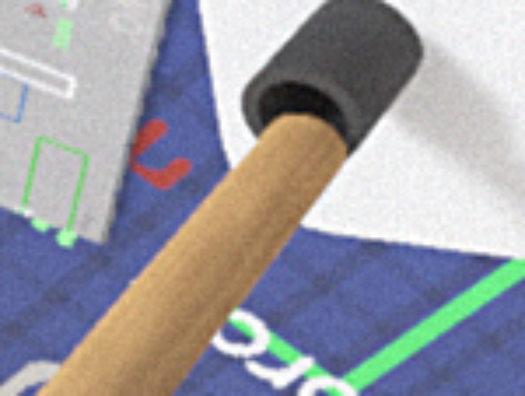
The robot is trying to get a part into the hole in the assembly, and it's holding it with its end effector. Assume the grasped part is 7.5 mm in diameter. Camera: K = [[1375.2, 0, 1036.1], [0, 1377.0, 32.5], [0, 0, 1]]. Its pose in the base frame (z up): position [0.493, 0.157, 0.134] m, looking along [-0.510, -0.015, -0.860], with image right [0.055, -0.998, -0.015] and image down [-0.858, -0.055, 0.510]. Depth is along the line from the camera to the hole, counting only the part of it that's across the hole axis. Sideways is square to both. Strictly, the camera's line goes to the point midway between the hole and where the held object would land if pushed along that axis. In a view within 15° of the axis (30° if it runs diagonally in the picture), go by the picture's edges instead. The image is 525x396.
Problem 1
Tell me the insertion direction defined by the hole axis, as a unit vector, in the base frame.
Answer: [0.00, 0.00, -1.00]
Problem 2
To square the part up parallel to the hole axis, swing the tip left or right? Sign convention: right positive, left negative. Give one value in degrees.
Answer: 0
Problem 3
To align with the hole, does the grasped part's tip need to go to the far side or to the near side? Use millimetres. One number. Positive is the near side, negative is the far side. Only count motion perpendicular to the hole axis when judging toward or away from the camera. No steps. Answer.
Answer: +1.8
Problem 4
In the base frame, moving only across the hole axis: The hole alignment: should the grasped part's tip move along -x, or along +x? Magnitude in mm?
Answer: 2.6 mm +x
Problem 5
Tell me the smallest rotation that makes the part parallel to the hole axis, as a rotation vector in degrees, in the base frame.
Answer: [0, 0, 0]
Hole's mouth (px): (302, 118)
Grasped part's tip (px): (306, 147)
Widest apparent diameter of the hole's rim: 95 px
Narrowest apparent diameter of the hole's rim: 66 px
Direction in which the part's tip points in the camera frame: [0.01, -0.51, 0.86]
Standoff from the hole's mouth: 1.1 mm
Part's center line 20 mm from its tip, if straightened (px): (193, 287)
